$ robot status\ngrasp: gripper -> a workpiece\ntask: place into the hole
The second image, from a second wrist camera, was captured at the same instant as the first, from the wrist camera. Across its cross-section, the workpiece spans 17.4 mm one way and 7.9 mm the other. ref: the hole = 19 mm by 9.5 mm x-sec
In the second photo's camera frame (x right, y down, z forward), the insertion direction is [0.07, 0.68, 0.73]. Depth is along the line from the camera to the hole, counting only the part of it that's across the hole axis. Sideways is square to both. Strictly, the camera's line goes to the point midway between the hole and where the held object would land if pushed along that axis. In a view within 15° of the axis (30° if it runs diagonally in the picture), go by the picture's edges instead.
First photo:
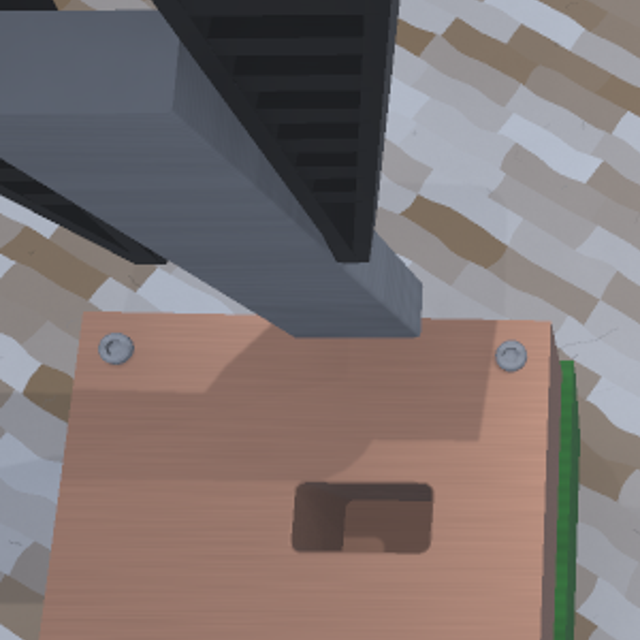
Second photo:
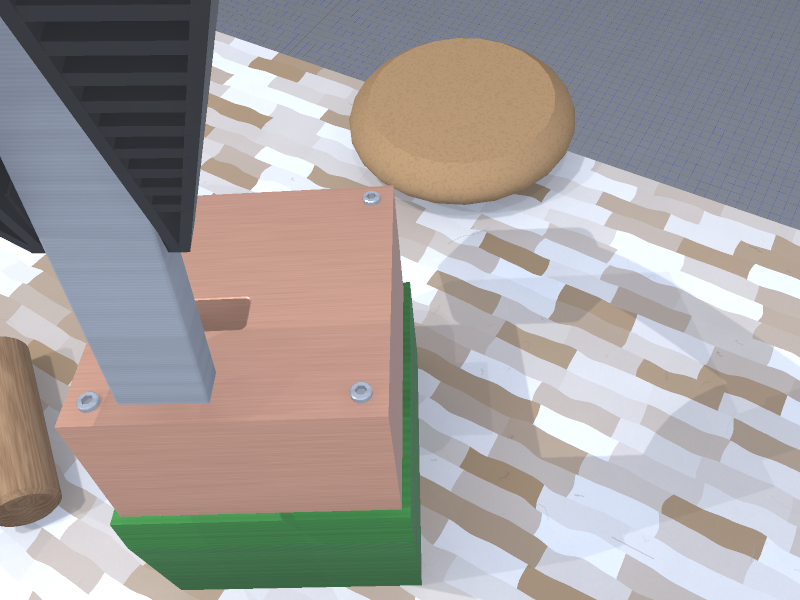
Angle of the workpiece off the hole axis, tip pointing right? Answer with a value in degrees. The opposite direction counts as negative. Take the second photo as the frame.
-4
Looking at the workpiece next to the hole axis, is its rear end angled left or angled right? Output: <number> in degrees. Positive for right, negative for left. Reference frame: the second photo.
4
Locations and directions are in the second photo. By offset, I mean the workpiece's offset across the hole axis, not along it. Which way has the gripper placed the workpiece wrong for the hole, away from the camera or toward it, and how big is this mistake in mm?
Toward the camera, 24 mm.
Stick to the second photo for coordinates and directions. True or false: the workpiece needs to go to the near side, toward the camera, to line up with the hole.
False
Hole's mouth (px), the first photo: (362, 517)
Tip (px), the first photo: (358, 309)
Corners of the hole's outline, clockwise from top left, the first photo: (295, 482), (432, 483), (428, 552), (289, 551)
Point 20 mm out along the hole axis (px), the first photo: (326, 505)
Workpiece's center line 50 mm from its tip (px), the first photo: (202, 182)
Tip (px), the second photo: (167, 387)
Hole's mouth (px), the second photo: (206, 314)
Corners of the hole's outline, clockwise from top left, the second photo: (169, 300), (251, 297), (244, 328), (159, 332)
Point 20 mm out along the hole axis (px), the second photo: (180, 249)
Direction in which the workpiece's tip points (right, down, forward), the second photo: [0.01, 0.69, 0.72]
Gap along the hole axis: 10 mm
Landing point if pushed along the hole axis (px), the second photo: (182, 417)
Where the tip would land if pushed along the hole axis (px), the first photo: (373, 326)
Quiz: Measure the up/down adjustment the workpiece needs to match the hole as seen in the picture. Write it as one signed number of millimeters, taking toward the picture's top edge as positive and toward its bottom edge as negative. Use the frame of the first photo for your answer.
-27 mm
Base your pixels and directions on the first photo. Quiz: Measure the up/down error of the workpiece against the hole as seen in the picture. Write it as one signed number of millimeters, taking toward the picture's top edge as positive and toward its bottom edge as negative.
+27 mm
